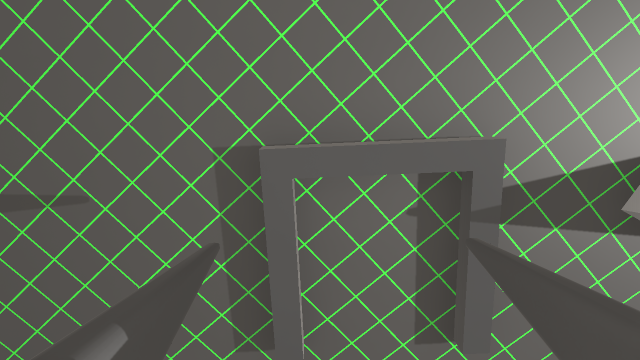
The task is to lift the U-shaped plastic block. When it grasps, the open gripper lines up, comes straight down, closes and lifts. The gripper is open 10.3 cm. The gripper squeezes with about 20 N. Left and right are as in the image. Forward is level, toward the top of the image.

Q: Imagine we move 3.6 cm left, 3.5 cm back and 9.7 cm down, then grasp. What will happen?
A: It's held firmly, and lifts cleanly.

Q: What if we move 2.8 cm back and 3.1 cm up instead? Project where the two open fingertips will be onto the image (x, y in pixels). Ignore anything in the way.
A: [199, 358] and [496, 352]

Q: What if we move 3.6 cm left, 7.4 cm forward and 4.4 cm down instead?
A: [161, 70] and [368, 67]

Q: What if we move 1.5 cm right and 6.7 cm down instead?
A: [274, 201] and [443, 198]

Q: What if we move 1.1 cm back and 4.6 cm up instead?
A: [177, 345] and [530, 338]
